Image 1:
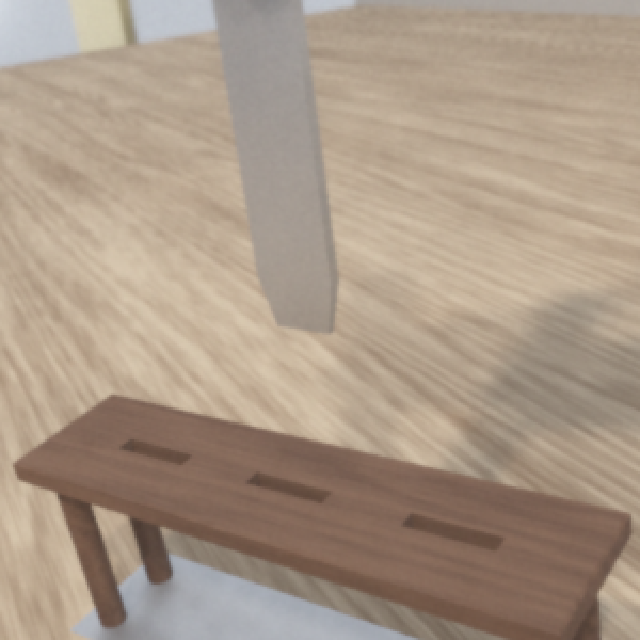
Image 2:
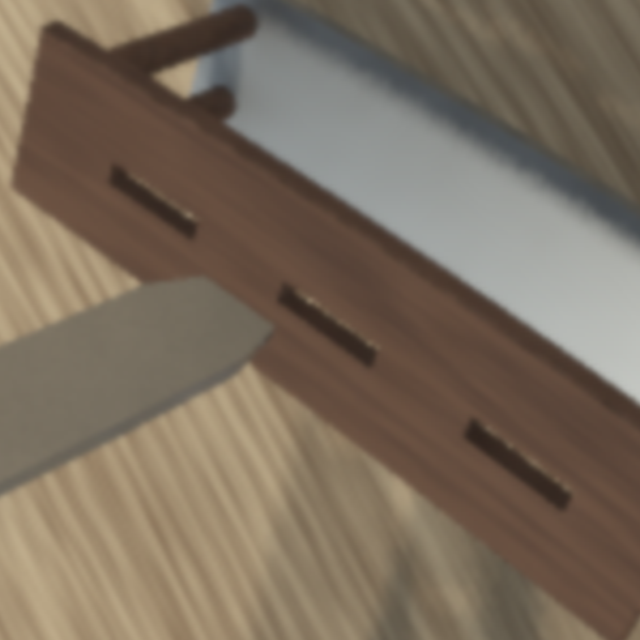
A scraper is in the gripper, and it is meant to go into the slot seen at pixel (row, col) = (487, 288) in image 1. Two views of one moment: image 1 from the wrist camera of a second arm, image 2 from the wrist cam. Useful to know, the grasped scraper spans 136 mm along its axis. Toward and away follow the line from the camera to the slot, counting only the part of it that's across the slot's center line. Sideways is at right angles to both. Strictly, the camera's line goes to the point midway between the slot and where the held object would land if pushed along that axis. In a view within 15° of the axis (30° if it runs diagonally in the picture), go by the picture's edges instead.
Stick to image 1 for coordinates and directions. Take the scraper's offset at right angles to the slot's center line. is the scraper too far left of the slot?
no
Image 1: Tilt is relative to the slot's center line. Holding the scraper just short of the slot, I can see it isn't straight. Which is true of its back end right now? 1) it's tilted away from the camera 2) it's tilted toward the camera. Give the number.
1
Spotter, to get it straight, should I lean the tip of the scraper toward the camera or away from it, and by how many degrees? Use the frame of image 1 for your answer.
Away from the camera, 2°
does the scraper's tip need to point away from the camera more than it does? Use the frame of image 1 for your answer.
yes
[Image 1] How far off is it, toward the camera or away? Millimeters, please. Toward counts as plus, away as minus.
-8 mm
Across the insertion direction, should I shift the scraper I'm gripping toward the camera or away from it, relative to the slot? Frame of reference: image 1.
I should shift it toward the camera.
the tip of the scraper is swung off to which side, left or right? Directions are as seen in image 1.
left
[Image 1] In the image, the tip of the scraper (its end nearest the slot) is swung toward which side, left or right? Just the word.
left
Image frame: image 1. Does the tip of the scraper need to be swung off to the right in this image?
Yes.
